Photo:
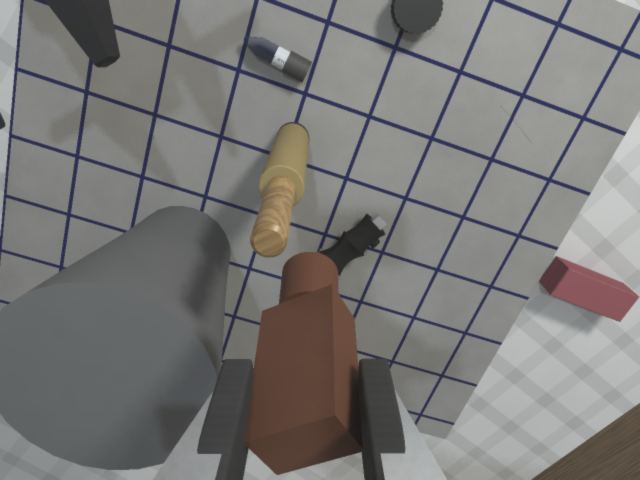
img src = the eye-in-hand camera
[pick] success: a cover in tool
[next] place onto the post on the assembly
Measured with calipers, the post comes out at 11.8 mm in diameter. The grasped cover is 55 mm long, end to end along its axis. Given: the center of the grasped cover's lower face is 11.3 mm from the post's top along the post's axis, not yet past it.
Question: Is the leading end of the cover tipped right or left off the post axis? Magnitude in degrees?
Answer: Left, 1.4°
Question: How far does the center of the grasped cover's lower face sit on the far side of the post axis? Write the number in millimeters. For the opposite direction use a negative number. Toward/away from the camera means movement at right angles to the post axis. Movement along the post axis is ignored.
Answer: +3.0
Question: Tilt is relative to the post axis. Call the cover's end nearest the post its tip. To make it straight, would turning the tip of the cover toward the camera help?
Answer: No
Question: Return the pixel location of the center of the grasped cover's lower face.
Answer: (310, 273)
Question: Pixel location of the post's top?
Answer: (268, 242)
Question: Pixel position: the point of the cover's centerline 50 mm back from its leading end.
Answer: (304, 423)
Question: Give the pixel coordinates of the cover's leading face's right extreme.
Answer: (337, 276)
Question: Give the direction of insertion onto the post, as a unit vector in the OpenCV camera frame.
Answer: [0.00, -0.40, 0.92]
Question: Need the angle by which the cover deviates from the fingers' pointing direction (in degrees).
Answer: 15.5°
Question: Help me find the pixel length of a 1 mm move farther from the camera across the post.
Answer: 2.9
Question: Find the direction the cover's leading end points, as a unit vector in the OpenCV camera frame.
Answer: [0.01, -0.58, 0.81]
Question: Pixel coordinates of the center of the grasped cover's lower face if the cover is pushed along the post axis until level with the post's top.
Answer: (310, 256)
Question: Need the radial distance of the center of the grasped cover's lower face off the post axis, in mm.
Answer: 14.1 mm
